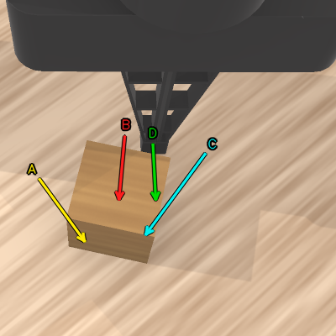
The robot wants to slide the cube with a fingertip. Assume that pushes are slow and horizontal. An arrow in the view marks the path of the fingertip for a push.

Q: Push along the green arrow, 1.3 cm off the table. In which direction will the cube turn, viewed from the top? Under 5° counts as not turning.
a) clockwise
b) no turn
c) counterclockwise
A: a
